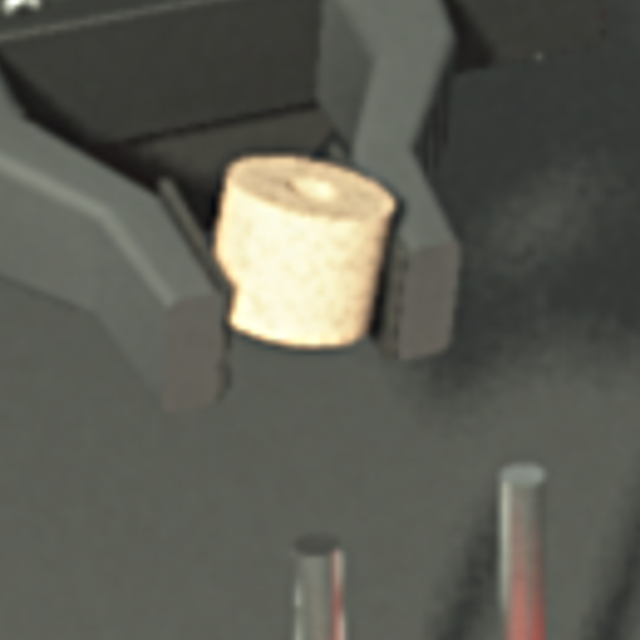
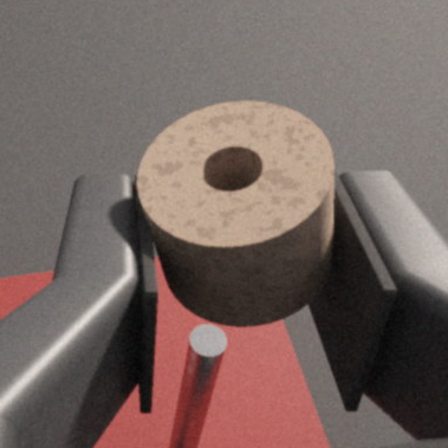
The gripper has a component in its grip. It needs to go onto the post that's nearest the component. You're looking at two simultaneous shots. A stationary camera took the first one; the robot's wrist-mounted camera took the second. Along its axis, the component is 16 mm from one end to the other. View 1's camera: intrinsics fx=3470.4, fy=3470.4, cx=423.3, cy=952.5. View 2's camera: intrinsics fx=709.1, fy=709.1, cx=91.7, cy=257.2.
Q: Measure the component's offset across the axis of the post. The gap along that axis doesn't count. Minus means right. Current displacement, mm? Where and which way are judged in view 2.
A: -2.1 mm
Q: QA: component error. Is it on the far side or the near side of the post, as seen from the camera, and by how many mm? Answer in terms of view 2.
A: Near side, 5.0 mm
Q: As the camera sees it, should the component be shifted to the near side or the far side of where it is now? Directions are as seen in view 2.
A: the far side
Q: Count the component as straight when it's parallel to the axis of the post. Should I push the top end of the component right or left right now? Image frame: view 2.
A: Right
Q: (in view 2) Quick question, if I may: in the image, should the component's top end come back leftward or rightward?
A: It should come back 13.2° rightward.
